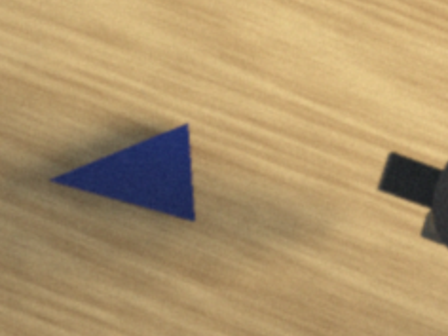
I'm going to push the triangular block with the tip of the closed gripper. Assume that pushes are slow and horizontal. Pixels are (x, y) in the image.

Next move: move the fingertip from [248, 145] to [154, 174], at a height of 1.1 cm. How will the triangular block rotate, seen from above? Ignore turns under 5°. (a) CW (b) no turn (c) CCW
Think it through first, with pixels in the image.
In the image, it goes mostly left.
The center of mass is at [143, 175].
The push's line passes through the center of mass.
Pushing left, through the center of mass, slides it with almost no turn.
Answer: b
